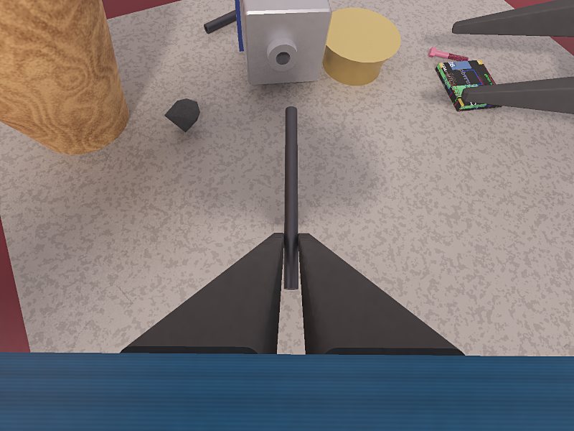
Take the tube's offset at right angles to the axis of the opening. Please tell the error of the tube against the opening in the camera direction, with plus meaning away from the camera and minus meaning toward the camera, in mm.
+5 mm

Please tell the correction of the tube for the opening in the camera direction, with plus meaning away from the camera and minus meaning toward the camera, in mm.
-5 mm

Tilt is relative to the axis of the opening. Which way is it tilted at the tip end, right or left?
right

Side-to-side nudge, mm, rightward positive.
1 mm

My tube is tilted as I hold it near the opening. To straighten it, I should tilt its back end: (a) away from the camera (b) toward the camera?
b
